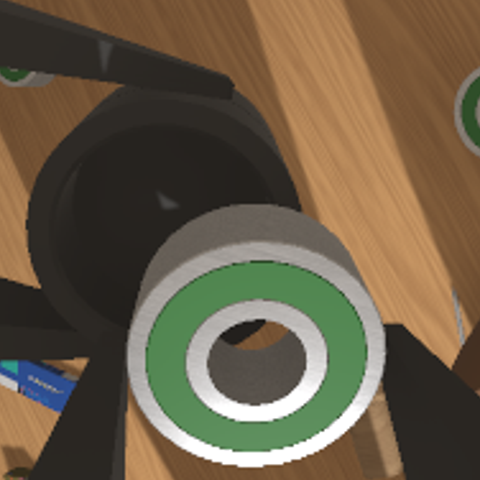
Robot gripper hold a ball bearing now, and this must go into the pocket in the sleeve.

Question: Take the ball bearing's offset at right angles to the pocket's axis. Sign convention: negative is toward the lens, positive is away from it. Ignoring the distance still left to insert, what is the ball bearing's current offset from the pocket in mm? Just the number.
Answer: 11
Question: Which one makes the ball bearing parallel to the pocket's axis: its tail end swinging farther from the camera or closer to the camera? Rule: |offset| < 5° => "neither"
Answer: neither
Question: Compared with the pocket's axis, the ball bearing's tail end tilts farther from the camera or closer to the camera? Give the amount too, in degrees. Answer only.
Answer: 0°
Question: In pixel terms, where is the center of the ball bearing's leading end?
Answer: (251, 312)
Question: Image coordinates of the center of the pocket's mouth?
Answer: (163, 239)
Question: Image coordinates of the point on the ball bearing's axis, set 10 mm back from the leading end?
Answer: (254, 337)
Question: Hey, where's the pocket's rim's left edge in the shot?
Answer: (53, 236)
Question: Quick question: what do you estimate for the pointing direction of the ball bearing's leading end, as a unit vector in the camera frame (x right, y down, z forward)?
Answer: [0.05, -0.19, 0.98]
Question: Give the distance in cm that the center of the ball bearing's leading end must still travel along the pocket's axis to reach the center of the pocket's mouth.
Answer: 0.8 cm
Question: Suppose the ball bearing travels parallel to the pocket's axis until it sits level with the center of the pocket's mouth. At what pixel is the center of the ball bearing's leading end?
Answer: (249, 295)
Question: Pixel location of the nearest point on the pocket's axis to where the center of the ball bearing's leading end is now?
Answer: (160, 253)
